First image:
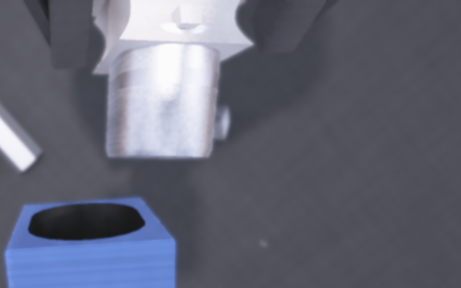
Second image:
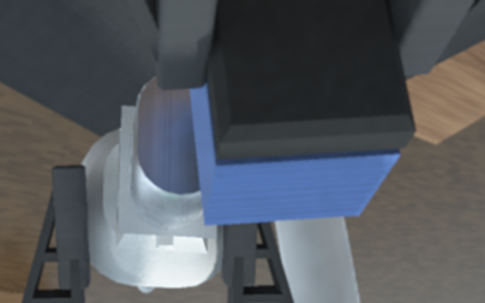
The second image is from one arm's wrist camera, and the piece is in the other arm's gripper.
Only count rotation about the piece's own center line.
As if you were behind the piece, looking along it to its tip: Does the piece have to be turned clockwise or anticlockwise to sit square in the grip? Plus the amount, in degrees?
3° clockwise
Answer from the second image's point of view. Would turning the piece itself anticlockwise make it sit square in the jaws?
Yes
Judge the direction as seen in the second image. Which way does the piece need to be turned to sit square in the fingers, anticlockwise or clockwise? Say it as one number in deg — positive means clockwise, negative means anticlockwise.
-3
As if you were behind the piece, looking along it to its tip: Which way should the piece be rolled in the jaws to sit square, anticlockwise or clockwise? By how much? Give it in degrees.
3° clockwise
